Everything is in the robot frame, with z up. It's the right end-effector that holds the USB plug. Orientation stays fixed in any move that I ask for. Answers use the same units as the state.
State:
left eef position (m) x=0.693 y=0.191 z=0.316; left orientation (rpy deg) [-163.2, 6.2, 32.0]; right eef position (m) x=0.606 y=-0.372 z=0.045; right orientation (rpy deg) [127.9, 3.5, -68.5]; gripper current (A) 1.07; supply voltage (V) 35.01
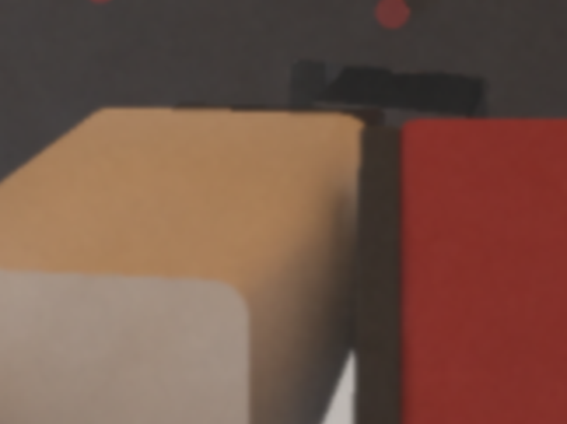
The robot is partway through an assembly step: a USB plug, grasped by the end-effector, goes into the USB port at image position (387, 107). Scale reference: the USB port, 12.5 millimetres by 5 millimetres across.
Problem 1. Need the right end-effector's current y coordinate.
-0.372 m
